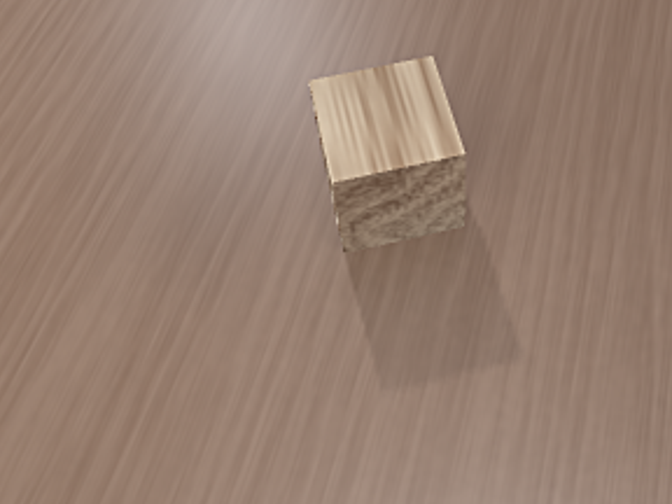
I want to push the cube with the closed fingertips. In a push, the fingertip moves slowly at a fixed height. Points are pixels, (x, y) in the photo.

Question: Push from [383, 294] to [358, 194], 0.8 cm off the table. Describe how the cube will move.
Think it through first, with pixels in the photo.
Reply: In the photo, it goes mostly up.
The center of mass is at [388, 154]. Projected to the push's height, it's at [390, 174].
The push's line passes left of the center of mass.
Pushing up, left of the center of mass, turns it clockwise.
Answer: It slides, and turns clockwise by about 25° (seen from above).
